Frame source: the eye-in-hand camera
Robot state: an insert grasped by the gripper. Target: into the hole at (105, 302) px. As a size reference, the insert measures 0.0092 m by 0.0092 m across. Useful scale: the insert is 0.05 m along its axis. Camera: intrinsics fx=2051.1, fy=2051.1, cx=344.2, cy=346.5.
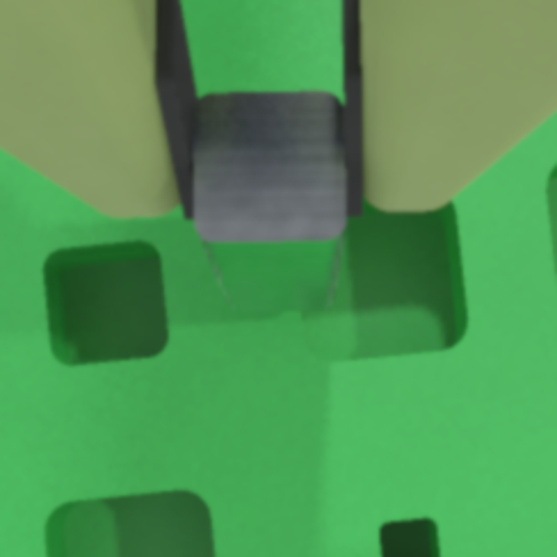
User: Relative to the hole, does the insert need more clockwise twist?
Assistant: No.

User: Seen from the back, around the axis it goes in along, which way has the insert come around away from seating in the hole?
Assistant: Clockwise

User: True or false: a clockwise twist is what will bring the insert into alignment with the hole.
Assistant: False

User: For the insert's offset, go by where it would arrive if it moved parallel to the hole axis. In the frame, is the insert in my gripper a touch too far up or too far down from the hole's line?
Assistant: up

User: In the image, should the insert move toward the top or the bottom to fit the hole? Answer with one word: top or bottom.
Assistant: bottom

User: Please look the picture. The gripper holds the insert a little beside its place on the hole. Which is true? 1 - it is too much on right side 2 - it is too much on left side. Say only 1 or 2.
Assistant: 1
